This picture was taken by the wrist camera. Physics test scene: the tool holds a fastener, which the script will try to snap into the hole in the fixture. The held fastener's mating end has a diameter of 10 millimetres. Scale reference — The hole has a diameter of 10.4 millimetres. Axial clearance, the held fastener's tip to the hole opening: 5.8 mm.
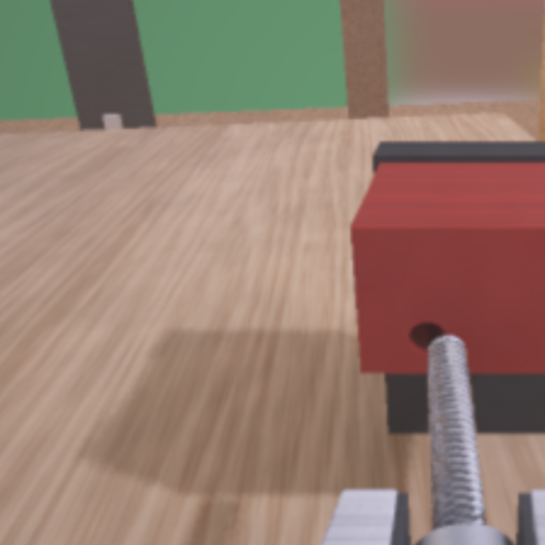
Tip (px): [446, 350]
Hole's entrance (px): [427, 338]
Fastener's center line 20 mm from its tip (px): [450, 409]
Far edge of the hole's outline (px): [426, 355]
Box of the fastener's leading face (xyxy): [428, 335, 465, 365]
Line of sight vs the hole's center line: 35°
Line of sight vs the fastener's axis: 39°
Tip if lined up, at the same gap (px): [426, 352]
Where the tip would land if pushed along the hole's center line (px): [447, 337]
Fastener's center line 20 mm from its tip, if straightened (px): [444, 406]
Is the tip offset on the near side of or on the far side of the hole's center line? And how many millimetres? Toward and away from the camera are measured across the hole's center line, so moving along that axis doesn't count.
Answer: Near side, 0.9 mm
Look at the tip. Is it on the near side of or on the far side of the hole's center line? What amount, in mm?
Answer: Near side, 0.9 mm
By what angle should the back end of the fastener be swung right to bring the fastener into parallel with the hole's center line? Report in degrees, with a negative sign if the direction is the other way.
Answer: -4
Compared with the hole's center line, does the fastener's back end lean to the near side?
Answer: No
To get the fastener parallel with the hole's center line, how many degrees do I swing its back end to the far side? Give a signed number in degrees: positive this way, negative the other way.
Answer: -2
